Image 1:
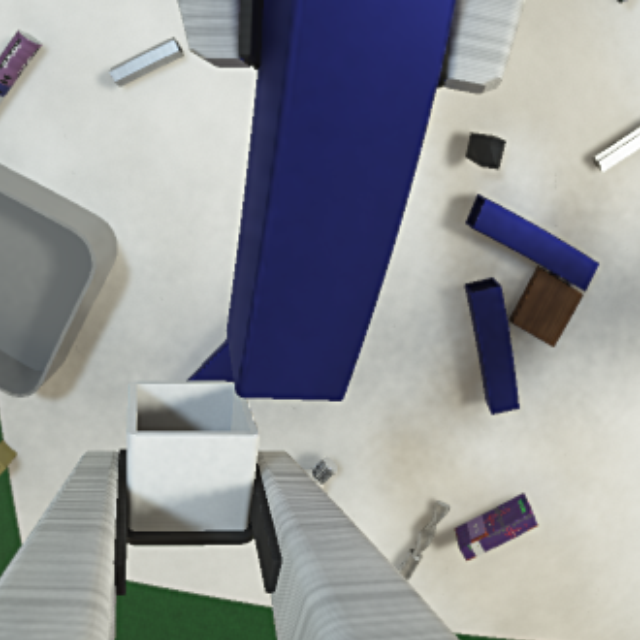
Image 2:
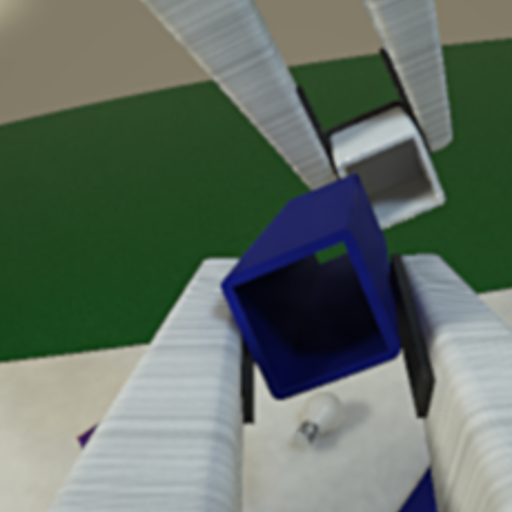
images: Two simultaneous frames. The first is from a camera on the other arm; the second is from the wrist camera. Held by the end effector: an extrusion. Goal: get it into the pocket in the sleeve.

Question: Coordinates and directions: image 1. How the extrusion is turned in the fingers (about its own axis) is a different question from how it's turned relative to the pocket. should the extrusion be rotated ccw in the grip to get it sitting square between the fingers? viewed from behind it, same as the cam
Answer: no

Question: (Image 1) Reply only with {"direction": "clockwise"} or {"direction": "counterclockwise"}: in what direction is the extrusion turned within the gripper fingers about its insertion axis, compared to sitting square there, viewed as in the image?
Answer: {"direction": "counterclockwise"}

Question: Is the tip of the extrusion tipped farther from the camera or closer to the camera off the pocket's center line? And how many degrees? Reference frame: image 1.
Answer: 19° farther

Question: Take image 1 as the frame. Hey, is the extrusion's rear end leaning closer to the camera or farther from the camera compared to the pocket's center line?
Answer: Closer

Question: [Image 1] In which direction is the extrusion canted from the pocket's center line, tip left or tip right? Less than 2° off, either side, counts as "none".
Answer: Left

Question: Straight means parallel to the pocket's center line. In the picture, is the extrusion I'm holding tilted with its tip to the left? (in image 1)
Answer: Yes

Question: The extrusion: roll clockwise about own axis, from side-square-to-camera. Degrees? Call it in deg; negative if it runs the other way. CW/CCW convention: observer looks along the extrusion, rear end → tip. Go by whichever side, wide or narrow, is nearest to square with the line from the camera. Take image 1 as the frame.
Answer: -18

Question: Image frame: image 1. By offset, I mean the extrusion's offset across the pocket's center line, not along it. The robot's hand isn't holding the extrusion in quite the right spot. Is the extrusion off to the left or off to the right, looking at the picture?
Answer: It's off to the right.

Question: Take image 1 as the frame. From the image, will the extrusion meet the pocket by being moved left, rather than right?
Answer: Yes

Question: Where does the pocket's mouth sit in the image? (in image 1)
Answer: [189, 405]

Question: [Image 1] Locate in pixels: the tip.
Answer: [283, 361]

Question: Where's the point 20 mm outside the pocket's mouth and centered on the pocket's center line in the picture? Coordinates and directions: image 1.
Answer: [193, 305]

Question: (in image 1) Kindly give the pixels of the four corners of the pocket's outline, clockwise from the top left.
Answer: [136, 383], [234, 384], [250, 431], [135, 431]

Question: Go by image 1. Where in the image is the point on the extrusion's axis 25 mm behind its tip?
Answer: [309, 245]

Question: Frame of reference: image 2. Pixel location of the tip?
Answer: [336, 222]

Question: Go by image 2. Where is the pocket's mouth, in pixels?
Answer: [392, 183]

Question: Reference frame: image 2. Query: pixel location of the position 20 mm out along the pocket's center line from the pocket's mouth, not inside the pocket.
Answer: [406, 217]

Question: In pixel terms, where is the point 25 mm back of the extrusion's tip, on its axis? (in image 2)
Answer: [331, 240]

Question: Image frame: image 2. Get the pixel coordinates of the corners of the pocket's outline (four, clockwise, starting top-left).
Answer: [343, 167], [413, 136], [439, 200], [371, 228]

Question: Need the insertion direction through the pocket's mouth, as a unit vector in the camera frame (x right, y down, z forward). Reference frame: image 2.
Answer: [-0.02, -0.50, 0.87]

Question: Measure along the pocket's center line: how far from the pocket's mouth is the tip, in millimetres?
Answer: 10 mm

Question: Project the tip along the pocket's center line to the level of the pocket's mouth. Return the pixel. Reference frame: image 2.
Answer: [333, 205]

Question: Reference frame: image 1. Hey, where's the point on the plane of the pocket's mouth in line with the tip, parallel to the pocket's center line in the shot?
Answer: [278, 409]

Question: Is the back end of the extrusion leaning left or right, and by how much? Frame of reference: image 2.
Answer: Left, 2°

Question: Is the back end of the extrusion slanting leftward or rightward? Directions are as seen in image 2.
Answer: It slants leftward.
